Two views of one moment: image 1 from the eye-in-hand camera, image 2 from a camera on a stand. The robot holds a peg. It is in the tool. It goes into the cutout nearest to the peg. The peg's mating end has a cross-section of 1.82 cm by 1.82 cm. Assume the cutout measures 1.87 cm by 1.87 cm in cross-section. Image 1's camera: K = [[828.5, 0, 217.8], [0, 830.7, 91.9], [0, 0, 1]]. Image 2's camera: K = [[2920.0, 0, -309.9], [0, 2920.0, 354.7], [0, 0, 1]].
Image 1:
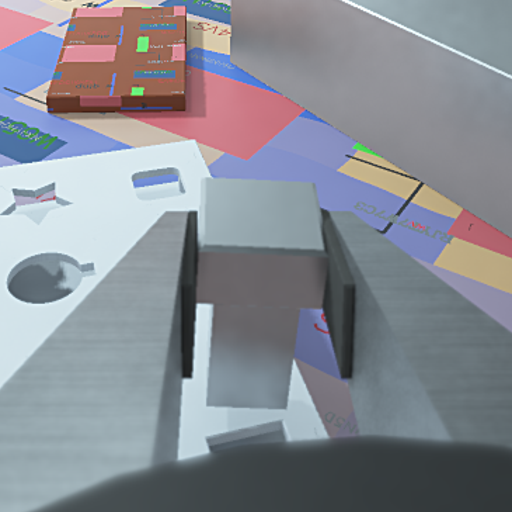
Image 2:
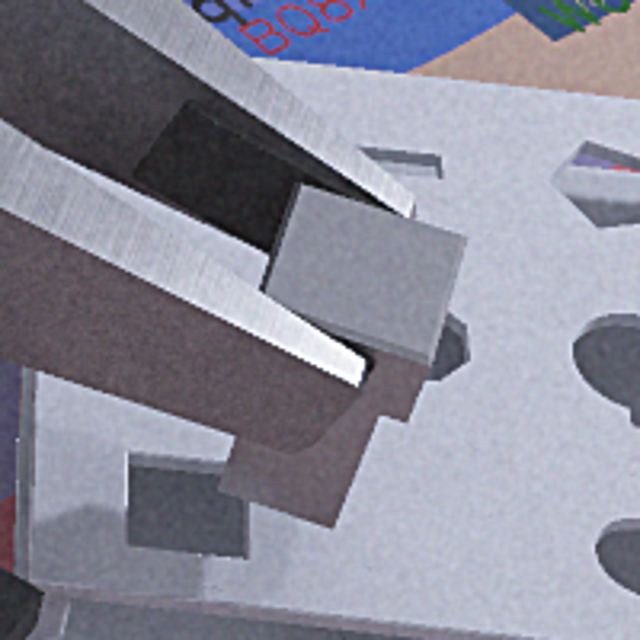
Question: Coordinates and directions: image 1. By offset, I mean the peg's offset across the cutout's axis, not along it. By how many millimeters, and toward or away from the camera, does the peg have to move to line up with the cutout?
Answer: 12.8 mm toward the camera.

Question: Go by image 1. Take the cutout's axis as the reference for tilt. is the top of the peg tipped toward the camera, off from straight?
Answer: no

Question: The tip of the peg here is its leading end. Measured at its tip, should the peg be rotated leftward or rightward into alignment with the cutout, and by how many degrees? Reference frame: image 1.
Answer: Rightward, 3°

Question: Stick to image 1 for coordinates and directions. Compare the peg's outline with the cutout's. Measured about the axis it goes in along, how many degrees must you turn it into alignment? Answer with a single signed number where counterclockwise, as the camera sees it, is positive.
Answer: +15 degrees

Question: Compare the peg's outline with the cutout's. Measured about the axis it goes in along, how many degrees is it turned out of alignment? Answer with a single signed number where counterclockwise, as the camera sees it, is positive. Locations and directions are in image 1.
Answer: -15 degrees

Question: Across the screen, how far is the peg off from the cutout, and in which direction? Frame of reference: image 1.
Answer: 3.2 mm to the left

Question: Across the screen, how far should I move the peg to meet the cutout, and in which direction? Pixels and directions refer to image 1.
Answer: 3.2 mm to the right
